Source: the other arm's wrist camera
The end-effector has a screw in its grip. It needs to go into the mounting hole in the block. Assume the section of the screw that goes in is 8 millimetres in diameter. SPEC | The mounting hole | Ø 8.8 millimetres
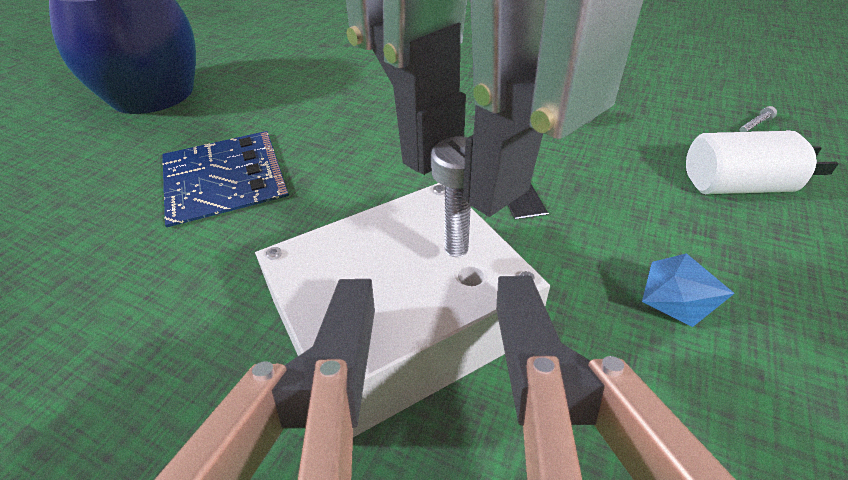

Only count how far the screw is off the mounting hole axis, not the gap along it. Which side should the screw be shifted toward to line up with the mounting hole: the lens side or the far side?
the lens side
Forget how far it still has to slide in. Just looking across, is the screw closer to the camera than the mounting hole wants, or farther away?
farther away
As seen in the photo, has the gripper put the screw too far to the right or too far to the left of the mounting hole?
It has put it too far to the left.
